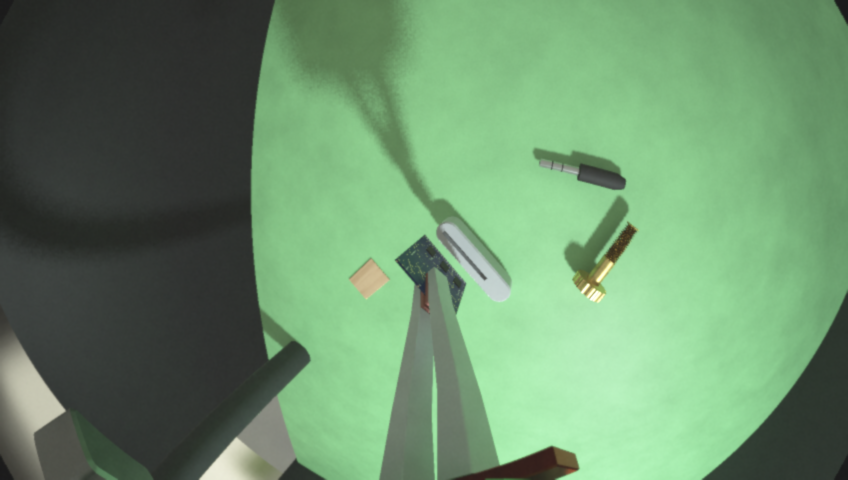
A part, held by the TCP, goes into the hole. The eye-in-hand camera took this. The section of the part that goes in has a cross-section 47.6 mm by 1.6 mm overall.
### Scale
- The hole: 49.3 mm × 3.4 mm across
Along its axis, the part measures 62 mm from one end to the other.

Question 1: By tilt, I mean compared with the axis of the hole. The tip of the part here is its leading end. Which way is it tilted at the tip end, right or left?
left

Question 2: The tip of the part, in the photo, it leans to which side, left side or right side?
left

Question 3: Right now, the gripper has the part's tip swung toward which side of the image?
Left

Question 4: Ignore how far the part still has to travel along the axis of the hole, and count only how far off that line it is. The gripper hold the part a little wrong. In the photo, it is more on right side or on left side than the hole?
Left side

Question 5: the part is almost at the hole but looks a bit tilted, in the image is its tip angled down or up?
its tip is angled down.

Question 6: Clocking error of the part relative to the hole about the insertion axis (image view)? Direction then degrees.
CW 2 deg

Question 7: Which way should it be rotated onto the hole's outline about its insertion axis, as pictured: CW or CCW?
CCW

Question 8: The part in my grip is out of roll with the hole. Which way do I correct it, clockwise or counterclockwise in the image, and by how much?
Counterclockwise, by 2°.
